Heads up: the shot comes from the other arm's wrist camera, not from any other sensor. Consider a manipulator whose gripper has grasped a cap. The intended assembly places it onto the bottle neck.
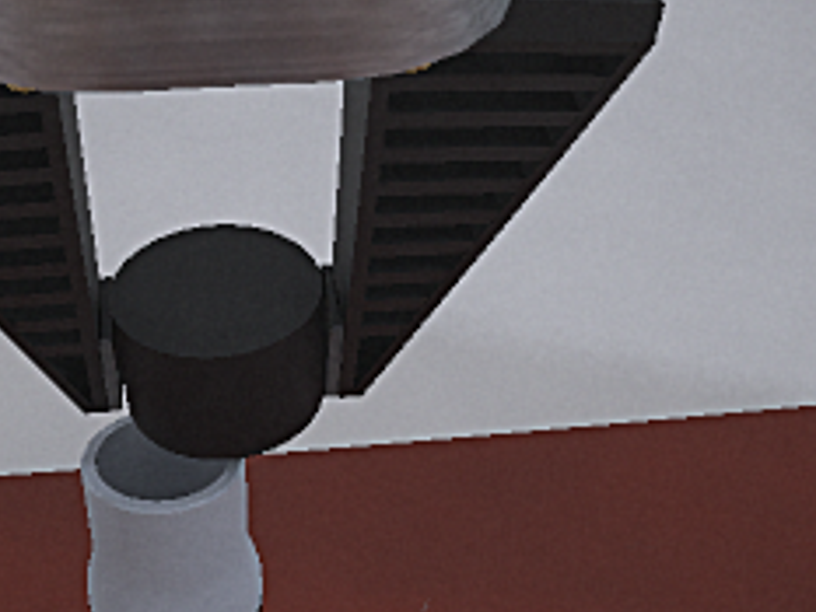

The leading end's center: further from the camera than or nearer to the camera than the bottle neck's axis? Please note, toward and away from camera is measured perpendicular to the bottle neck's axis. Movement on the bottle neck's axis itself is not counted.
further
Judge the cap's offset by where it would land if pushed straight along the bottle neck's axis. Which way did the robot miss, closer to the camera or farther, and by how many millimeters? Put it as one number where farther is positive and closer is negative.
+5 mm
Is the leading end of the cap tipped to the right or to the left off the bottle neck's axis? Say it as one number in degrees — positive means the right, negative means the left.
3
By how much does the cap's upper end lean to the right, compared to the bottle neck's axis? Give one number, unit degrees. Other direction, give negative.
-3
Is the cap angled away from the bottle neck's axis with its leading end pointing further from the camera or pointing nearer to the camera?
further
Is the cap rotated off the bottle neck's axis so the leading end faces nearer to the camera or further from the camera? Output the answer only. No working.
further
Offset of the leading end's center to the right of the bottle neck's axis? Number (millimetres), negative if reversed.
10
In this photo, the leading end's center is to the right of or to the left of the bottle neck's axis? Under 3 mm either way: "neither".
right
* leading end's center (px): [225, 389]
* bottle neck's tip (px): [162, 455]
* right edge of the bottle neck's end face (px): [241, 450]
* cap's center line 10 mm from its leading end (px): [220, 336]
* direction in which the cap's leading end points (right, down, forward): [0.07, 0.70, 0.71]
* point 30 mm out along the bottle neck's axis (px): [146, 275]
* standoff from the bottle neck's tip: 8 mm
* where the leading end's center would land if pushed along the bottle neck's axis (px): [227, 430]
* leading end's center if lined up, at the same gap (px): [158, 414]
